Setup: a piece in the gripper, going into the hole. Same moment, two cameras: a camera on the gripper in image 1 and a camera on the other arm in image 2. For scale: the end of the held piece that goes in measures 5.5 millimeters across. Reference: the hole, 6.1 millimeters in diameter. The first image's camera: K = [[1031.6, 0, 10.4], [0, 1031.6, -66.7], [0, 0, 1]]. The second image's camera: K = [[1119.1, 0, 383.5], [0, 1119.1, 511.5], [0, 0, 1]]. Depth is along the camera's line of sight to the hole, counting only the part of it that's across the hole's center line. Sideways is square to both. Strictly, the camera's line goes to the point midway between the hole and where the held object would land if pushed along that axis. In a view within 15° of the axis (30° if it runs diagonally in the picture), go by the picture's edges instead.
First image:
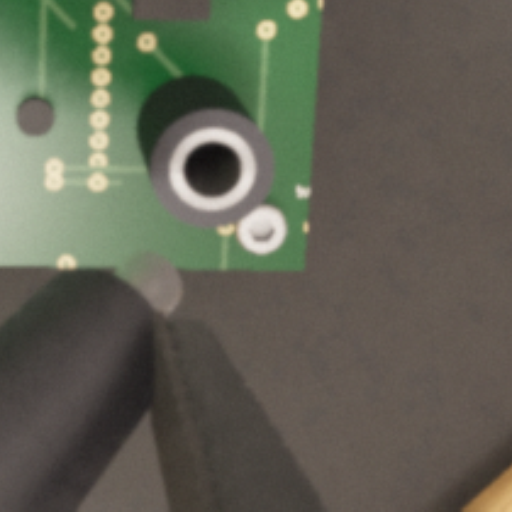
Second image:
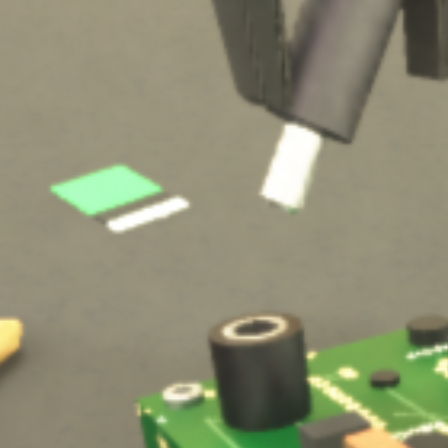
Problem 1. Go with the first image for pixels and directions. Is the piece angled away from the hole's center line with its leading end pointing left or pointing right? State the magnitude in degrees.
right, 29.2 deg
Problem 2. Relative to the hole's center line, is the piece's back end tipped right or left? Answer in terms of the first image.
left
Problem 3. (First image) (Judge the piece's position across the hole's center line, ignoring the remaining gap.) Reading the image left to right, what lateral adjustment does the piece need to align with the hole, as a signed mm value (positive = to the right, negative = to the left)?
+8.6 mm
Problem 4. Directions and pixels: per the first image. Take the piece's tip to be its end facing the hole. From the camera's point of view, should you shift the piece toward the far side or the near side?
The near side
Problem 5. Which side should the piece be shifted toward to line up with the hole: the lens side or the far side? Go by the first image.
the lens side
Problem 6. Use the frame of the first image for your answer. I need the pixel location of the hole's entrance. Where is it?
(212, 169)
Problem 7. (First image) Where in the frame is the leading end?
(156, 277)
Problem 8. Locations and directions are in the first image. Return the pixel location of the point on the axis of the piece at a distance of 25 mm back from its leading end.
(9, 442)
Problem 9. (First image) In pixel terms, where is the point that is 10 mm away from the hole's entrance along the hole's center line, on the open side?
(233, 211)
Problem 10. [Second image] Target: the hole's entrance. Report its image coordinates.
(255, 328)
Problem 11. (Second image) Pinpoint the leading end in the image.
(279, 208)
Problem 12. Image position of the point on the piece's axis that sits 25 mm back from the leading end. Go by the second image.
(347, 18)
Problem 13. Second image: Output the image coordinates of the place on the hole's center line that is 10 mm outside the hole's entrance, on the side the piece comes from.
(244, 253)
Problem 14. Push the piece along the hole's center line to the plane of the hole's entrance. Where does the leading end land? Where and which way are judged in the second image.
(291, 307)
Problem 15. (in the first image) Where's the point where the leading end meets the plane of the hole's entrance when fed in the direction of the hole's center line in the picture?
(137, 212)
